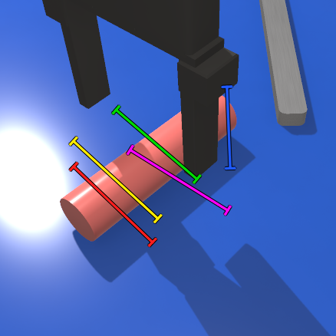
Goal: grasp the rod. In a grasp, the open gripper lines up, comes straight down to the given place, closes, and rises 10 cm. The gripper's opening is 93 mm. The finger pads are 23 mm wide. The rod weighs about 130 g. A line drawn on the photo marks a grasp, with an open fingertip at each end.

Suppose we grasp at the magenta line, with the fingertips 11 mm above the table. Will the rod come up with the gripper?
Yes
